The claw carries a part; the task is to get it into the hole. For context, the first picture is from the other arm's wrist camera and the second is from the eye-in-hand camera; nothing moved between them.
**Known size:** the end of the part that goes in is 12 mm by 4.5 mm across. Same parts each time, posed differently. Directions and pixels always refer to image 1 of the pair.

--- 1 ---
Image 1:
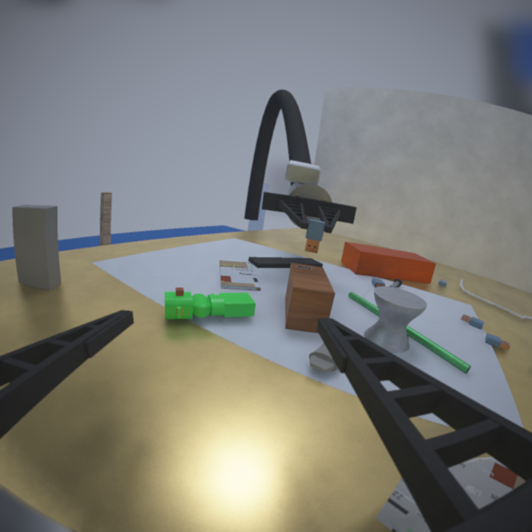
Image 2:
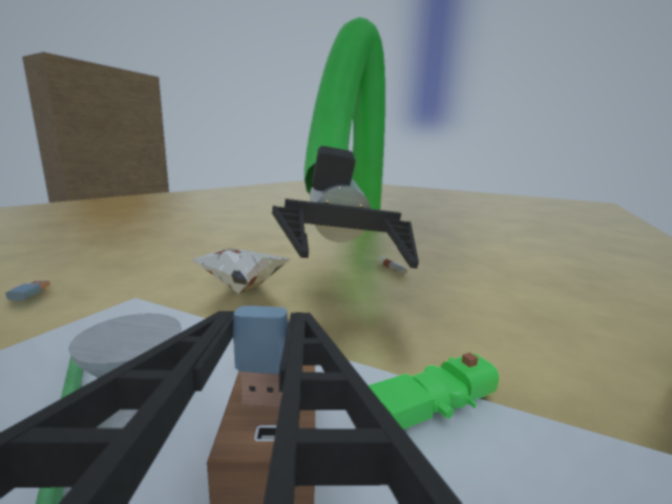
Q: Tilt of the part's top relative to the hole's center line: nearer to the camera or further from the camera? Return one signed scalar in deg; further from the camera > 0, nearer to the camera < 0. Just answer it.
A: -2.0

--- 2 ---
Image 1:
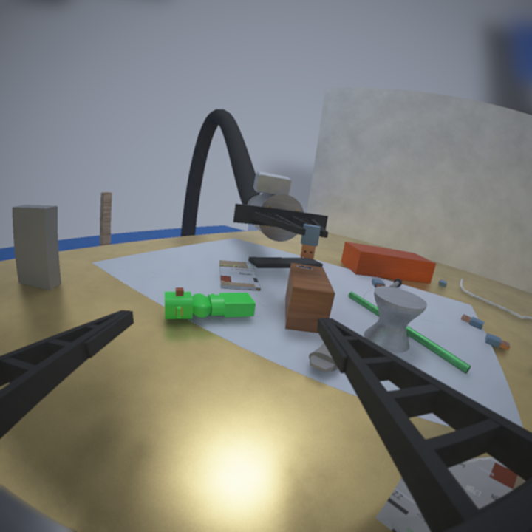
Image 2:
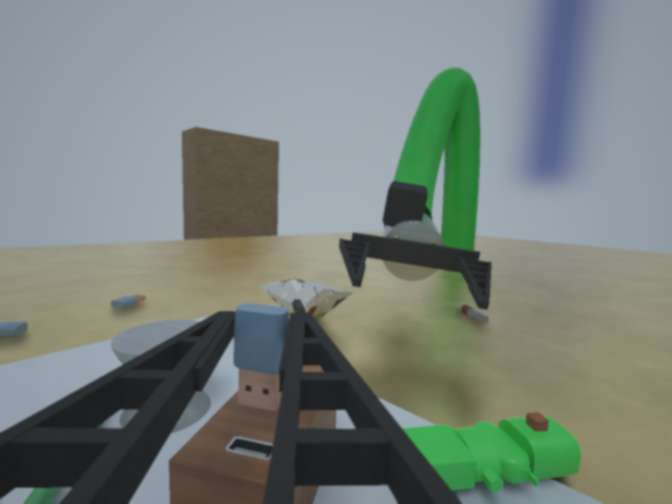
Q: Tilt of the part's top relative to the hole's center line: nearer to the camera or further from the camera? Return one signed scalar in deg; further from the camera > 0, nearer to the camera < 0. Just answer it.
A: -0.5

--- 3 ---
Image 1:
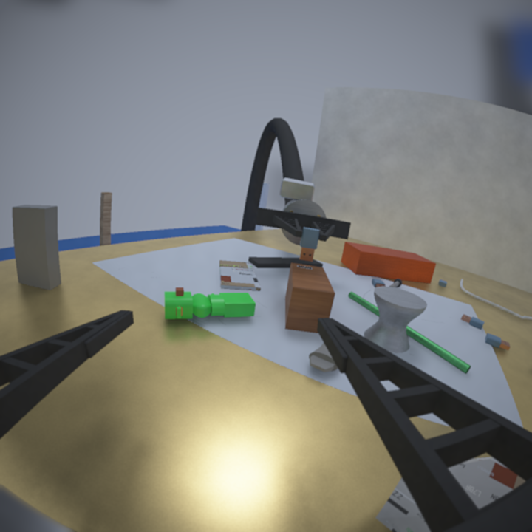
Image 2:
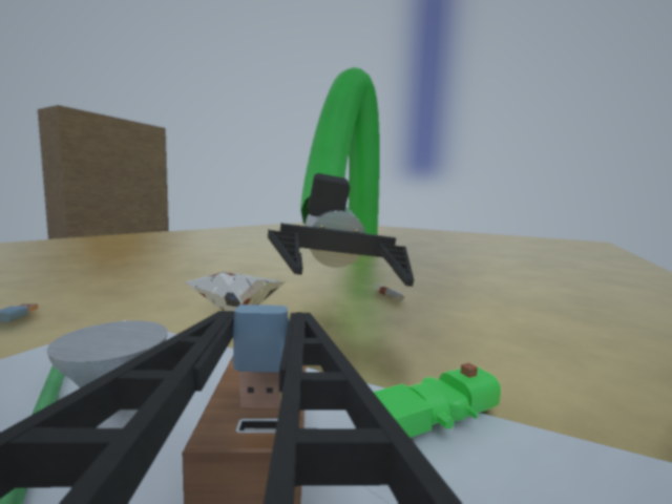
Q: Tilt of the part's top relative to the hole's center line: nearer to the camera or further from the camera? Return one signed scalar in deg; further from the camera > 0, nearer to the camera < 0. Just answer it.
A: 0.0

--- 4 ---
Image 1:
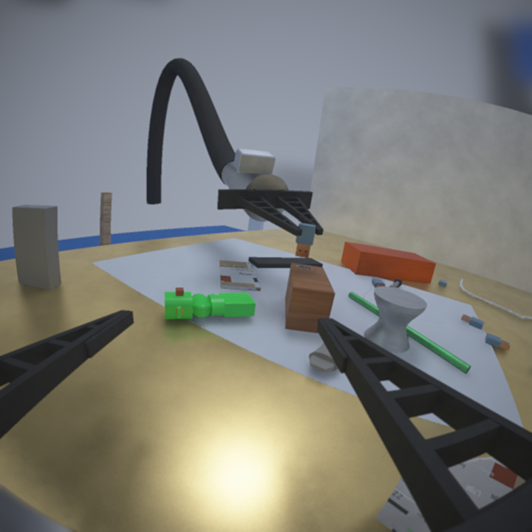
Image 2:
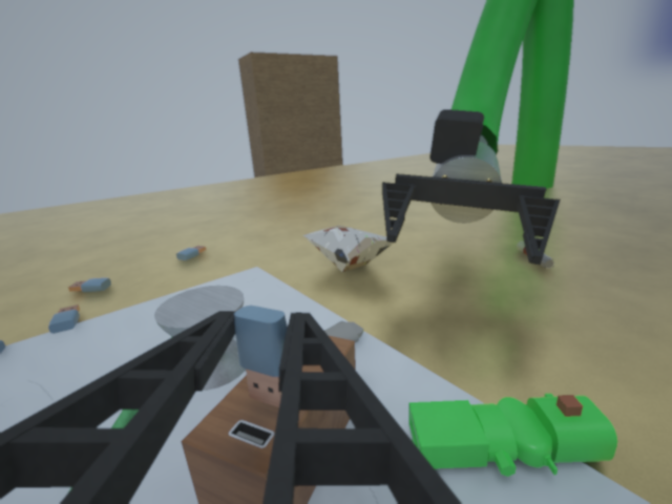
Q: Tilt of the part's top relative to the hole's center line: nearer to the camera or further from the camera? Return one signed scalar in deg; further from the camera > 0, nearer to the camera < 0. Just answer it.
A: -2.7

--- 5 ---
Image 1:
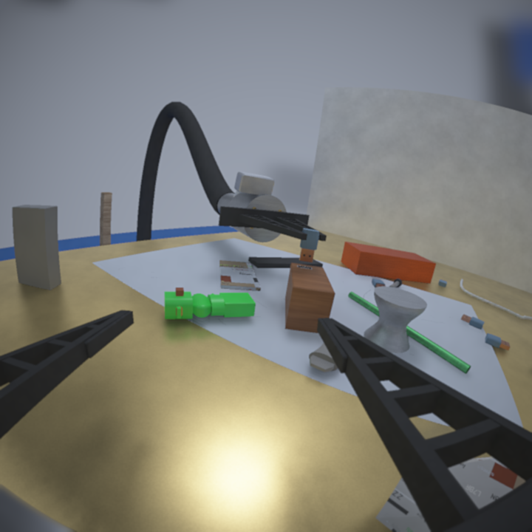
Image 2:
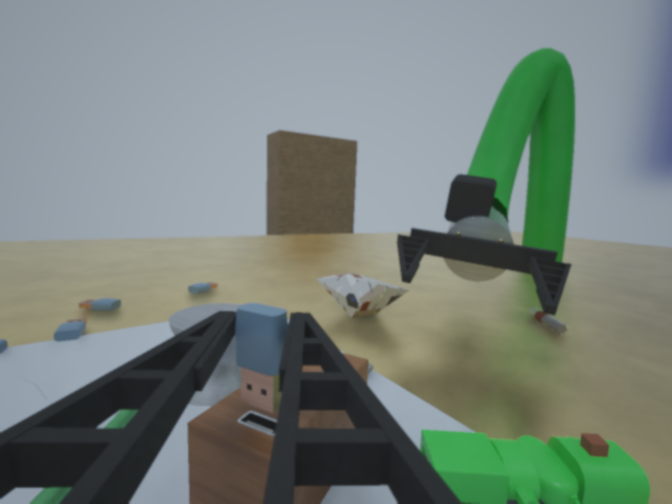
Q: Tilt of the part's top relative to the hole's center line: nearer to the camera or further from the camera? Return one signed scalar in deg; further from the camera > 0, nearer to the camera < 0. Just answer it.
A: 0.0
